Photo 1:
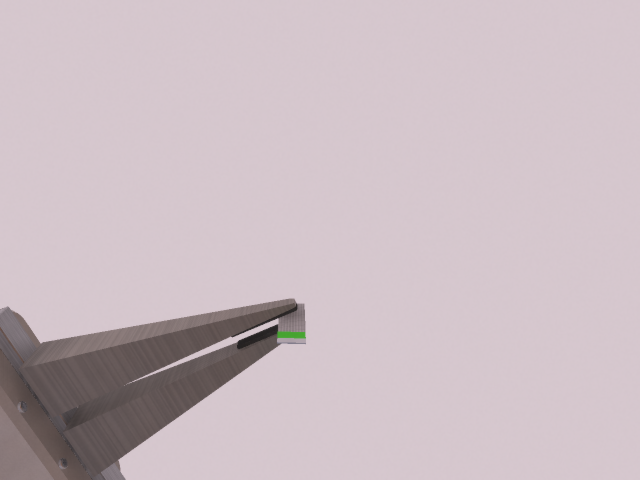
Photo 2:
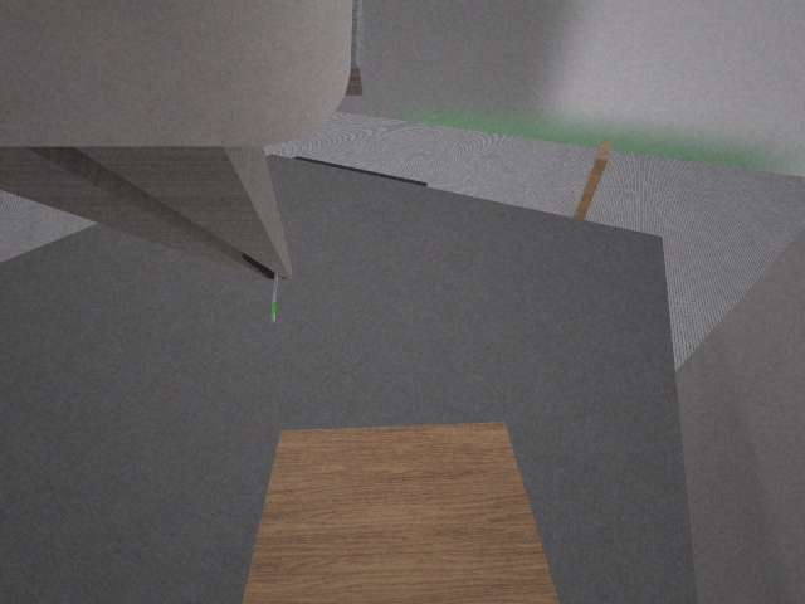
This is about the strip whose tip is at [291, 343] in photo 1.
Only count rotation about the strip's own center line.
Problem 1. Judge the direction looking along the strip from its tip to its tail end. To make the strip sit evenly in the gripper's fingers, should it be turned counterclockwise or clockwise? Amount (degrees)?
counterclockwise, 27°

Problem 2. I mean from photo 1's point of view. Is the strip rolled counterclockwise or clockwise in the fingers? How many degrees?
clockwise, 27°

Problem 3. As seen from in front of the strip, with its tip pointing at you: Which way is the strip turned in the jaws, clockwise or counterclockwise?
clockwise

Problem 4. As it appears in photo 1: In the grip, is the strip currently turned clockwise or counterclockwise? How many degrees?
clockwise, 27°
